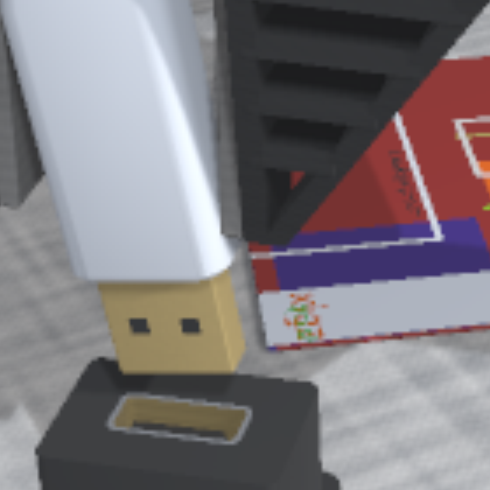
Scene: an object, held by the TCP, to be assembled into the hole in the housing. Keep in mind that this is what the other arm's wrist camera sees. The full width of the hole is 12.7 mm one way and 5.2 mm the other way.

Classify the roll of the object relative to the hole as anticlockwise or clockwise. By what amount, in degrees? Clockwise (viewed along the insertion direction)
0°

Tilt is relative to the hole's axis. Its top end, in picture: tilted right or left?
left

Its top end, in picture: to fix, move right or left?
right

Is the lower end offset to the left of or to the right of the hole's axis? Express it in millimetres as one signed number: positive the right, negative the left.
0.8

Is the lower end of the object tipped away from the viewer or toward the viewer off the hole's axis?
Toward

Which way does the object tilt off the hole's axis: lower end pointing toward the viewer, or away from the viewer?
Toward

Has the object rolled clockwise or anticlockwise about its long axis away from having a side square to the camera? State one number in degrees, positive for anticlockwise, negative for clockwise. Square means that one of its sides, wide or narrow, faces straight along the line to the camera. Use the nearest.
-26

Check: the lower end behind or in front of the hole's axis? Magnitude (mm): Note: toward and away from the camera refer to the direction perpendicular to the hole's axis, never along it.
Behind, 2.0 mm

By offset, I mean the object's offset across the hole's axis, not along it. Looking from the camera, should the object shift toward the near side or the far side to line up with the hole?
Near side
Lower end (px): (183, 361)
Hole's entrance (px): (180, 418)
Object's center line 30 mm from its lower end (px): (117, 92)
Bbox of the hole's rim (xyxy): [111, 396, 248, 441]
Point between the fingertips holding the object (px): (133, 204)
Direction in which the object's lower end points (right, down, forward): [0.12, 0.85, 0.50]
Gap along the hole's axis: 5.5 mm
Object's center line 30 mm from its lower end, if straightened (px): (162, 92)
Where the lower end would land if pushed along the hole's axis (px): (187, 405)
